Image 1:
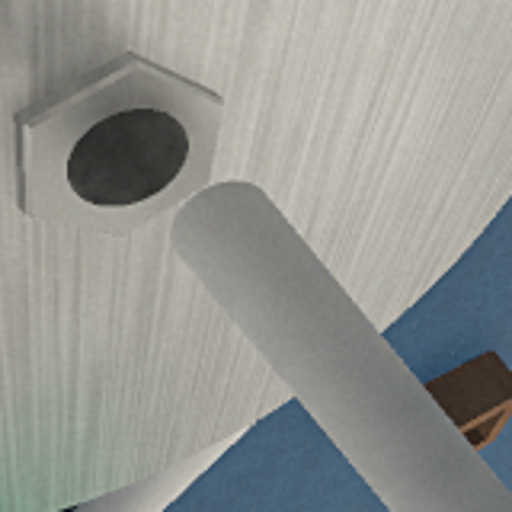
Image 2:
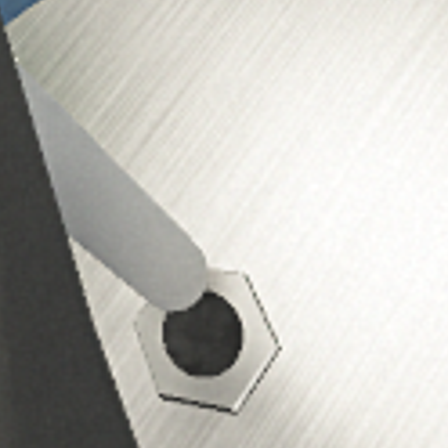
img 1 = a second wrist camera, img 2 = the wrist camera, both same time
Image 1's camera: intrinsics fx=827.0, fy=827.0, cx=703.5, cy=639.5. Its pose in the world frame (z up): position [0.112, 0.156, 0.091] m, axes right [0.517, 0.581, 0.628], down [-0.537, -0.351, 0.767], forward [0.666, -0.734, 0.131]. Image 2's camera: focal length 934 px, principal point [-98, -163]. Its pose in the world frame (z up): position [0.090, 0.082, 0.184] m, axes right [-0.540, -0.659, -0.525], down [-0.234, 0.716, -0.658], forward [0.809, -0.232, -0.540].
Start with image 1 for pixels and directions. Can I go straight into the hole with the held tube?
No. Swing the held tube's rear end 4° away from the camera, pivoting on its tip. Move the held tube 0.0032 m left and 0.0072 m toward the camera. Then slide it straight in.
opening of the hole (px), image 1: [130, 160]
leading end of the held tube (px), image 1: [222, 223]
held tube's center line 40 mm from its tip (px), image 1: [441, 489]
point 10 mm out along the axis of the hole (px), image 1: [195, 236]
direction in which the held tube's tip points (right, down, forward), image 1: [-0.63, -0.78, -0.06]
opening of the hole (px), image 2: [202, 332]
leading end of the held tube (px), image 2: [170, 271]
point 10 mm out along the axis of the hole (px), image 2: [179, 309]
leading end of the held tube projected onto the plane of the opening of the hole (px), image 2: [184, 286]
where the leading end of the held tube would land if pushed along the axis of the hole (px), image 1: [184, 178]
